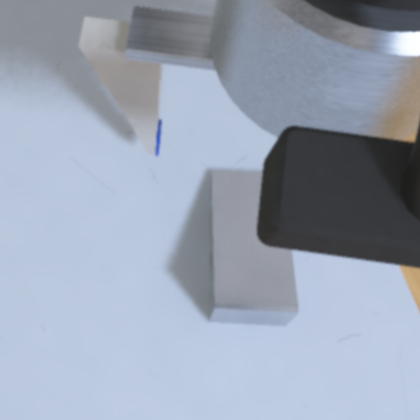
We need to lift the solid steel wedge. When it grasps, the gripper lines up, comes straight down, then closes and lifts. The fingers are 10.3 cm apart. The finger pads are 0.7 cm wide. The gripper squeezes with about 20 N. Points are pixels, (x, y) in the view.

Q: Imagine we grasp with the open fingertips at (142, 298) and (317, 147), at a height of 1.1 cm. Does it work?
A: No
